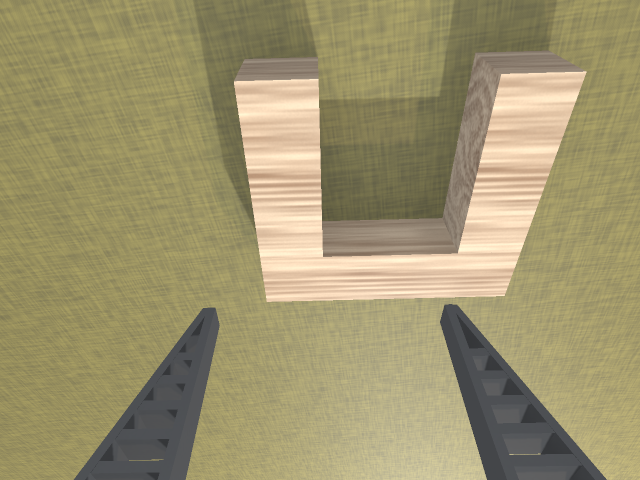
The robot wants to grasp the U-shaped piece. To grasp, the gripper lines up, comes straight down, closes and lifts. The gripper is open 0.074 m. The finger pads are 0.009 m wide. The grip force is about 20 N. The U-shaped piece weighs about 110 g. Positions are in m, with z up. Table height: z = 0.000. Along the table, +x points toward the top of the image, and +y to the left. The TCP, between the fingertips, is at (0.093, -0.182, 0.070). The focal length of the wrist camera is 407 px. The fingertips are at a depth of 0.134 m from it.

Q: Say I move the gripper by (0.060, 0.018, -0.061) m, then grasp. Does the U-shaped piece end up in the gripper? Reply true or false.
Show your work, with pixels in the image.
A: Open fingertips: (171, 74) and (379, 71)
Their height above the table: 0.010 m
Way in: clear.
The fingers overlap it by 0.017 m from their tips.
Width at the pads: 0.026 m
Once gripped, the pads press on it head-on.
Weight: about 110 g
Center of mass: (388, 208), 0.072 m horizontally from the middle of where it's gripped
The pads can hold that.
Answer: true

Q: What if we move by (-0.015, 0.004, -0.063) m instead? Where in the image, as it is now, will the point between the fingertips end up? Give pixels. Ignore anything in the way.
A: (316, 234)

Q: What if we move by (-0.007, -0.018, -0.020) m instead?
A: (374, 287)

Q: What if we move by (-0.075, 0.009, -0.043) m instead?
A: (308, 348)
